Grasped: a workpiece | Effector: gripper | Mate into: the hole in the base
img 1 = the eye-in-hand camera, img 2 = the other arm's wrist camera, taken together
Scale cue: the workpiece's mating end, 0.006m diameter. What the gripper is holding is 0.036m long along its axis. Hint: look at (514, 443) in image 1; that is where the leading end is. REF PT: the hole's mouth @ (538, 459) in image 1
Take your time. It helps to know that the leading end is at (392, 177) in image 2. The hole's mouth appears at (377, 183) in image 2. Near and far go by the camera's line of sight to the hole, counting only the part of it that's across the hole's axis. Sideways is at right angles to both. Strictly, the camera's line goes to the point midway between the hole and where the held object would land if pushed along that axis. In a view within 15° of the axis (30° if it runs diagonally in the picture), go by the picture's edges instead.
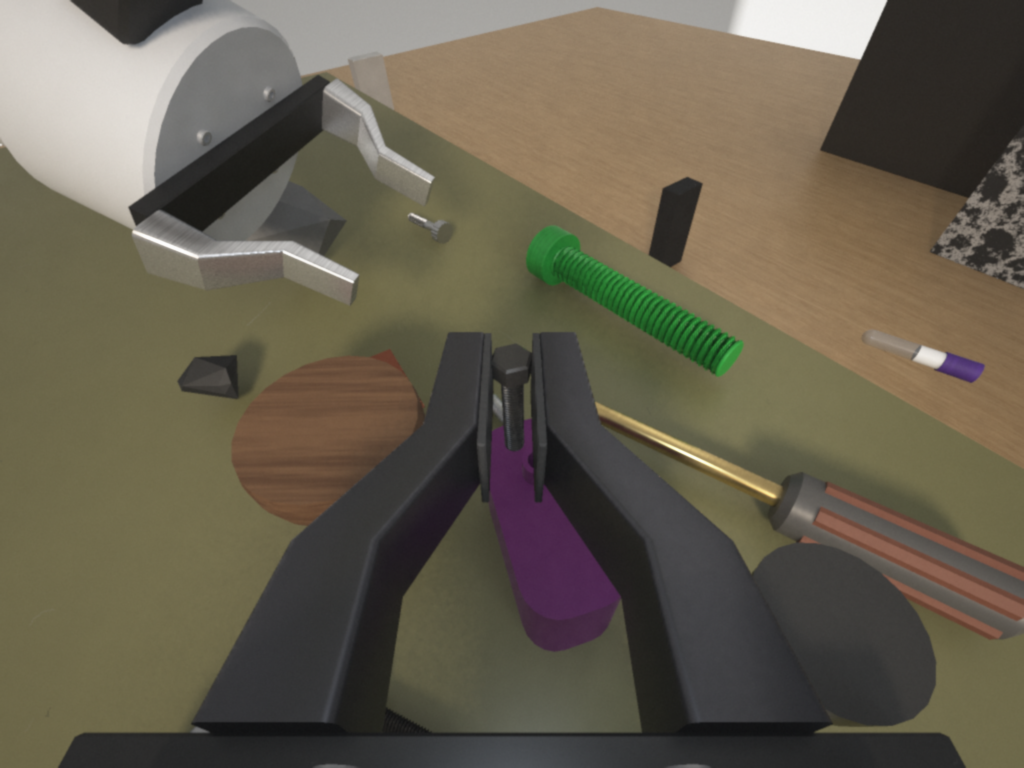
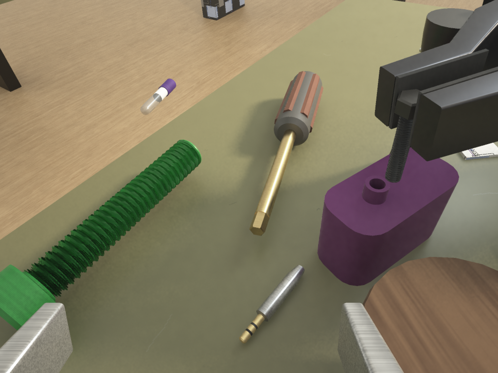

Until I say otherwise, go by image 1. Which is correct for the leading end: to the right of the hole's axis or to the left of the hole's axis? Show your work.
Leading end at (514, 443), hole at (538, 459)
Gap along the axis ≈ 9.6 mm
Pushed straight in, it lands at (515, 460)
Its miss has a component of 22.7 px to the left
Scale that way ≈ 3.21 px/mm
Offset = 22.7 / 3.21 = 7.1 mm
Answer: left
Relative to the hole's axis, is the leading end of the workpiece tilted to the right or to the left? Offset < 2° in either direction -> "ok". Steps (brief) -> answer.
Leading end at (514, 443)
30 mm back along its center line: (511, 372)
If it were straight, that would be at (510, 375)
The difference has a component of 1.8 px to the right
At about 4.05 px/mm, that's 1.8 / 4.05 = 0.4 mm
Its top leans asin(0.4 / 30) = 1° that way, so its leading end points to the left
Answer: ok
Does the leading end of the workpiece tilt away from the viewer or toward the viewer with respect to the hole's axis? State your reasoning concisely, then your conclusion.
If it were straight, the workpiece would be seen about 34° from end-on
It's seen about 35° from end-on
Its top leans 35 - 34 = 1° away from the viewer, so its leading end points toward the viewer
Answer: toward
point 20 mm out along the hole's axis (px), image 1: (538, 421)
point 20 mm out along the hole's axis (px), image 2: (387, 146)
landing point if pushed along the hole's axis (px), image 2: (387, 194)
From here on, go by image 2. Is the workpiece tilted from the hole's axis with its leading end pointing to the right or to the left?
right
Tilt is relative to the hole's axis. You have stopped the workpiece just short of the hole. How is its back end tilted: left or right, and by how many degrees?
Left, 2°
